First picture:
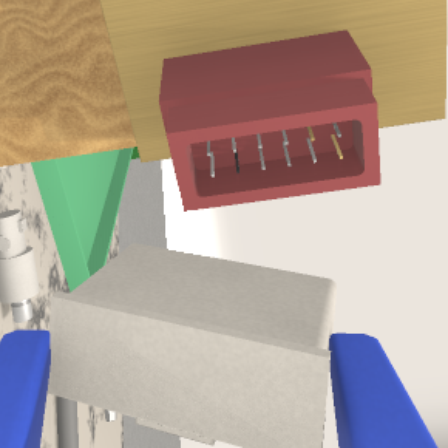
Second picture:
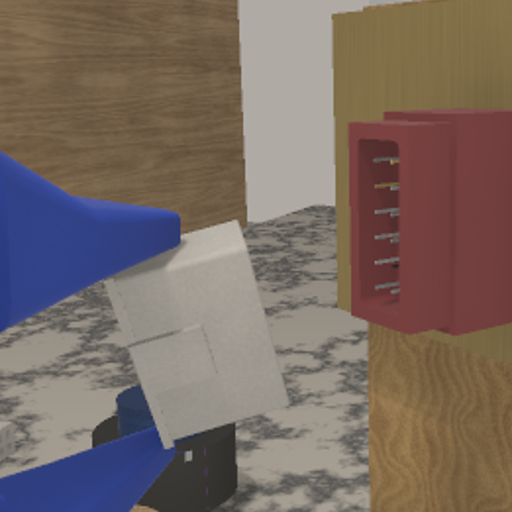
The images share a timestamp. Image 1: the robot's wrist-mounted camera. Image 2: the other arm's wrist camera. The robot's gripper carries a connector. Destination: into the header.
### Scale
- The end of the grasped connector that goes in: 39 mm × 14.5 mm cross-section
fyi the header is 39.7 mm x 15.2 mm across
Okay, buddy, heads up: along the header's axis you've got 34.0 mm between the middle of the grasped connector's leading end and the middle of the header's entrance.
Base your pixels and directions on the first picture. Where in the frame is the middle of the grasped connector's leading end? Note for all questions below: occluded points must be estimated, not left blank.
(225, 297)
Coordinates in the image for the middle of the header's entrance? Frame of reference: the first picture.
(275, 159)
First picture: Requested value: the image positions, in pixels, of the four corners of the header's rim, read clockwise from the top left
(184, 144), (361, 118), (365, 174), (195, 198)
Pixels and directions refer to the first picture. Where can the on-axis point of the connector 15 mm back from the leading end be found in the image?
(202, 335)
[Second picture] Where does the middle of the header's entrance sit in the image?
(378, 227)
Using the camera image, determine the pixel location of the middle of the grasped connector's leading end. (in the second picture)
(264, 314)
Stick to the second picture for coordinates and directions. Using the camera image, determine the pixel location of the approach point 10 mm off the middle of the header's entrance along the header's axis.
(343, 231)
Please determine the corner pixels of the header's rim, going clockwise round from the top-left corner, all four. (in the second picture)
(357, 138), (398, 141), (399, 317), (359, 304)
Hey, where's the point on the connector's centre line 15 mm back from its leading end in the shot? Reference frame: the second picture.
(194, 334)
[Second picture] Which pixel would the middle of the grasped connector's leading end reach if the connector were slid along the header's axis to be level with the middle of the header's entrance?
(392, 290)
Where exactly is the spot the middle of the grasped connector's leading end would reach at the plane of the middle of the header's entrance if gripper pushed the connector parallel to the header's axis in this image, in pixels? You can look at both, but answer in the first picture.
(218, 185)
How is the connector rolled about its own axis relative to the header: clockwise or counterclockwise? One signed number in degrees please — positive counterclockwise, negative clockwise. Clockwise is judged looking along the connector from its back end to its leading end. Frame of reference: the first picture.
-10.4
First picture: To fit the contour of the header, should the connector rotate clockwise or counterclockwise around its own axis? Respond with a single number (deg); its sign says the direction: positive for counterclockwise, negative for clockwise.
10.4
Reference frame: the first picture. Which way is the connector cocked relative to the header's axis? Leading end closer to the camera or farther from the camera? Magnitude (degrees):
25.6° farther
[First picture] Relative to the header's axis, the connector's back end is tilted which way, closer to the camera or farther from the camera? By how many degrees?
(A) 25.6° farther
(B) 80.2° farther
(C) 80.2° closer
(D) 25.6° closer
D
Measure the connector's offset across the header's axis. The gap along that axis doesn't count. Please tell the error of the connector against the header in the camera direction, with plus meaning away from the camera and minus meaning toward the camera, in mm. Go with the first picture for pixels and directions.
+5.3 mm
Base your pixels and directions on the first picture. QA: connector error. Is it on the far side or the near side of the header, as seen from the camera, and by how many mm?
Far side, 5.3 mm
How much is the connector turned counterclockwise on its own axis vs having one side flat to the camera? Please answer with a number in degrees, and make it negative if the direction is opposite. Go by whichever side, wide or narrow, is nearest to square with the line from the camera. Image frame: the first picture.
25.6
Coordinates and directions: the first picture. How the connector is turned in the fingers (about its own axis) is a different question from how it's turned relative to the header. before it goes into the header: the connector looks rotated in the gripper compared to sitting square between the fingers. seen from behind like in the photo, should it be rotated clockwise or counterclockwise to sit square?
counterclockwise
